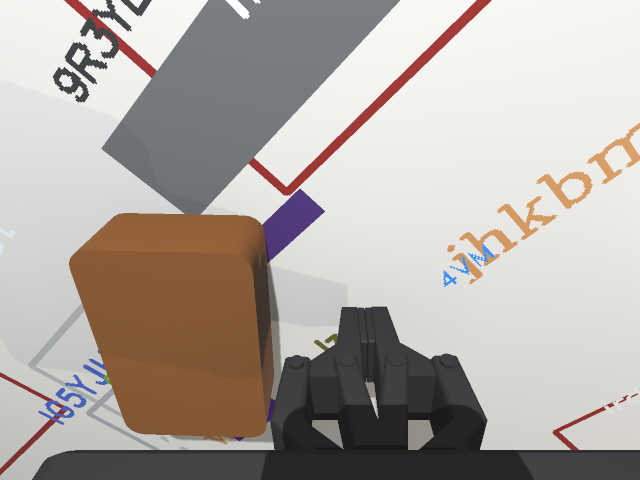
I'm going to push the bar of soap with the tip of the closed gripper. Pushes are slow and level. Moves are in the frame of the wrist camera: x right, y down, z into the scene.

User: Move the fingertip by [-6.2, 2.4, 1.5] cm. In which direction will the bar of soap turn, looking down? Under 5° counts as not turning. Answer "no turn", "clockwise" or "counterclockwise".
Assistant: clockwise

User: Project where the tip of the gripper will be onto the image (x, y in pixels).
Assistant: [211, 377]

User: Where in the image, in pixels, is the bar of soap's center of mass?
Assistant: [191, 332]

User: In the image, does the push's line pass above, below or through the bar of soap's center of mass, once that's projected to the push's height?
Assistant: Below it

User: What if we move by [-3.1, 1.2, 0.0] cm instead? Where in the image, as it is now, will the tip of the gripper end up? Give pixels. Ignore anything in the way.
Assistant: [282, 360]

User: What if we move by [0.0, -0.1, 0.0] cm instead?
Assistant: [363, 324]
